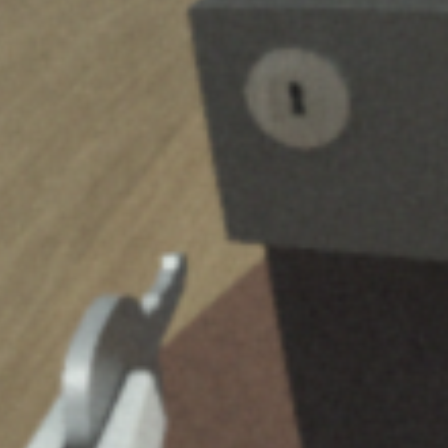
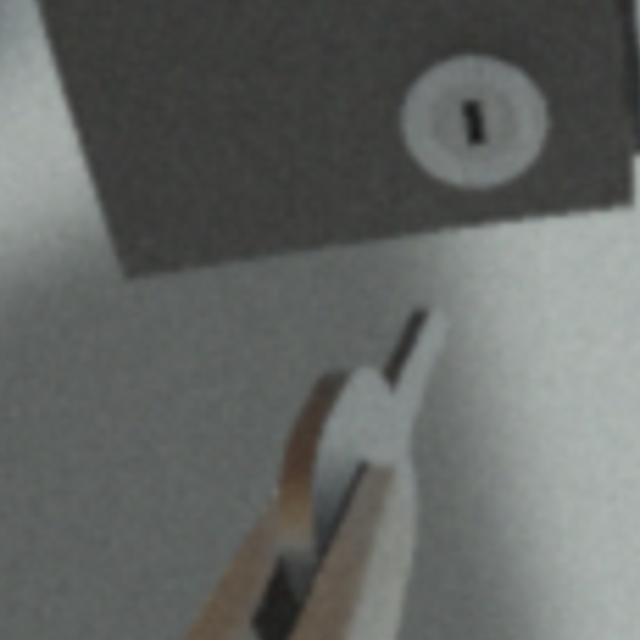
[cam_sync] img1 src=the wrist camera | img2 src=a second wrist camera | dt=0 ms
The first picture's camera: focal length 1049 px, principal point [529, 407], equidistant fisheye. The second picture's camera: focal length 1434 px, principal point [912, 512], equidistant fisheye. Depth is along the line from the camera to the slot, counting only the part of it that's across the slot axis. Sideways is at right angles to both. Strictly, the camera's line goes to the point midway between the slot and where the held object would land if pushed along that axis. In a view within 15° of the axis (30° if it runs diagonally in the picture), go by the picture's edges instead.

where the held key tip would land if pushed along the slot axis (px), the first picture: [298, 108]
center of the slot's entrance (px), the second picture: [474, 123]
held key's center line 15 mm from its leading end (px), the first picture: [151, 320]

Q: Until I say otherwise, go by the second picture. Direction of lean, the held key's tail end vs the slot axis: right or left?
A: left

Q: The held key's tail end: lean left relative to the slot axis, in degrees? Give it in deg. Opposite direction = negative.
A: 10
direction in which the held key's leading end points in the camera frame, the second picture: [0.00, -0.67, 0.74]
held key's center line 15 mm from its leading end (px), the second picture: [398, 402]
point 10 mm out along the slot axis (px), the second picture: [468, 156]
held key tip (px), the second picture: [436, 316]
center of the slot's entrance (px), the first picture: [297, 99]
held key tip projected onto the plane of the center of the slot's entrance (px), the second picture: [471, 111]
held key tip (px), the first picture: [179, 258]
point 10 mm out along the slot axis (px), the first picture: [276, 123]

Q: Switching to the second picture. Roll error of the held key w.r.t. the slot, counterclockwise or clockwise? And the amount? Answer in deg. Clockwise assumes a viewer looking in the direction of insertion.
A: Unclear from this view: somewhere between 4° clockwise and 28° counterclockwise. I'd look again from closer, or from another side.
